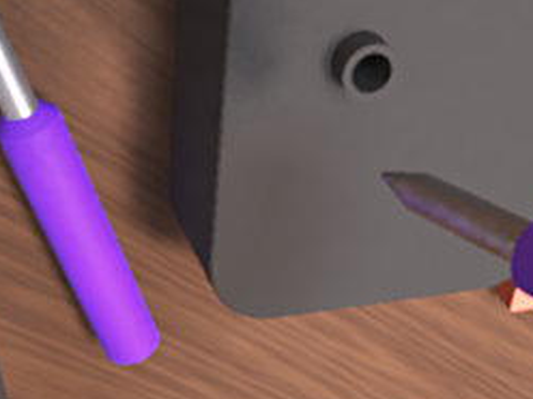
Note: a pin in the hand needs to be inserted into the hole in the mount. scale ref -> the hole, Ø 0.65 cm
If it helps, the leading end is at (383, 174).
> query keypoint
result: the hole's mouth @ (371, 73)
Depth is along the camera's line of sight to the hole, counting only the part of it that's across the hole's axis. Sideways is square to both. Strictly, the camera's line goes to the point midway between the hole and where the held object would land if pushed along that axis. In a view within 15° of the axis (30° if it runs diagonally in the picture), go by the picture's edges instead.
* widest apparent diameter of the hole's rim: 45 px
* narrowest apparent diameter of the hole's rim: 36 px
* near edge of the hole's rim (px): (360, 59)
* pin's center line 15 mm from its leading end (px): (454, 209)
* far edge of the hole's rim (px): (383, 87)
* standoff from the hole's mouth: 20.9 mm
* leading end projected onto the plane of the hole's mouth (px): (325, 101)
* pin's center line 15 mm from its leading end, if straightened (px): (432, 236)
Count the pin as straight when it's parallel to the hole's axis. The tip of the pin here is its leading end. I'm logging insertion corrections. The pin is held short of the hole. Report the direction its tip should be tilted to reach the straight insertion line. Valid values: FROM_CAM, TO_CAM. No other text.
TO_CAM
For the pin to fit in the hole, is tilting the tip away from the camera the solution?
No
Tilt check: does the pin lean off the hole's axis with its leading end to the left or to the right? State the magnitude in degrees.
16° left
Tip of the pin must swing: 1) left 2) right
2
